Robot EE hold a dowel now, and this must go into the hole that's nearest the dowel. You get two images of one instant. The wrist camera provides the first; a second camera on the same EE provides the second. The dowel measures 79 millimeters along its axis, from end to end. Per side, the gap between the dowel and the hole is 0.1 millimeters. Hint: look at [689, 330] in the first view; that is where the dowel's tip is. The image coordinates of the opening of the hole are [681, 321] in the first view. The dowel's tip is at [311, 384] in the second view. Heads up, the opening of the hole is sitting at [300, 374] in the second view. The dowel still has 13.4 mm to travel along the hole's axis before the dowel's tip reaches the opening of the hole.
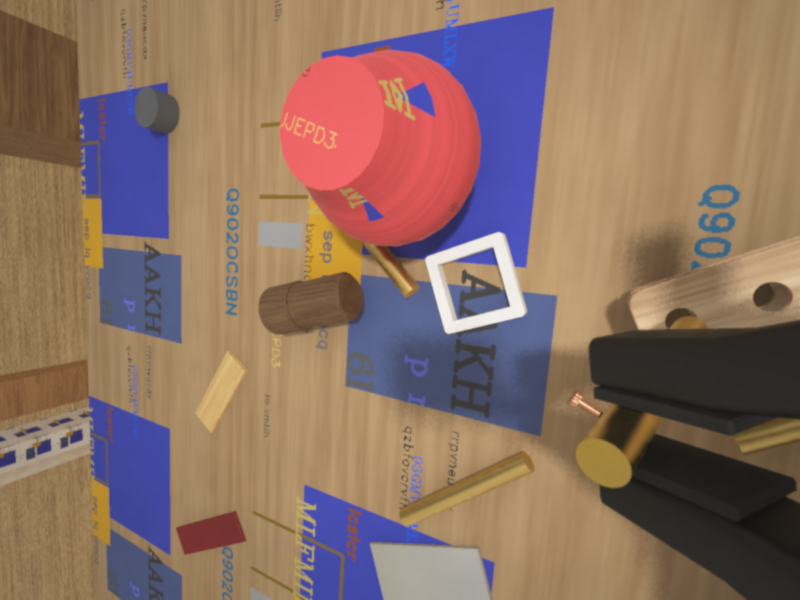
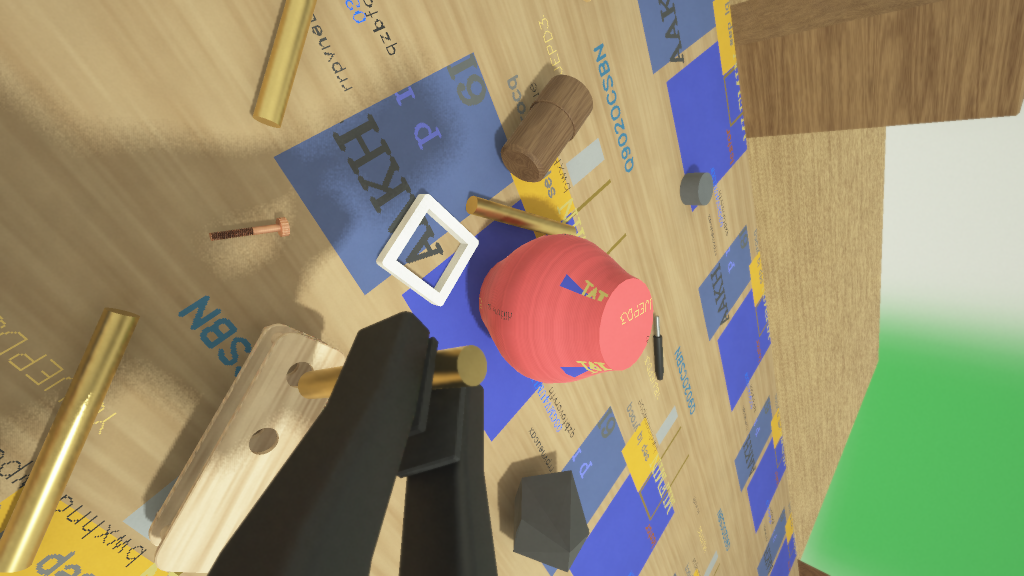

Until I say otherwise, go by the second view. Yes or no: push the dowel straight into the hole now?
No. Swing the dowel's tail end 8° left and 18° down in the image, pivoting on its leading end. Move the dowel 1 mm right and 1 mm down in the image. Then slide it straight in.
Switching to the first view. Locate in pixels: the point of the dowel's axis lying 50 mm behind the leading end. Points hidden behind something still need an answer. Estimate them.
[646, 396]
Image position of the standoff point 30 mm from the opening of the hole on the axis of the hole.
[698, 335]
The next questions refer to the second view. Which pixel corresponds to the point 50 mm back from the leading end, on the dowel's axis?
[398, 374]
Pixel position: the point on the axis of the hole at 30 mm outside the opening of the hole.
[334, 401]
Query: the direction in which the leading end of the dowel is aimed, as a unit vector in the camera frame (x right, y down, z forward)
[-0.74, 0.19, 0.65]
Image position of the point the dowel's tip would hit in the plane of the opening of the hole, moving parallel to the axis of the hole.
[297, 374]
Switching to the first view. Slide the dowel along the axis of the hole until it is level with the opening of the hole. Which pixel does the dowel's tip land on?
[682, 324]
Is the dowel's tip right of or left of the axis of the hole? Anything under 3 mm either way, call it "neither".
neither
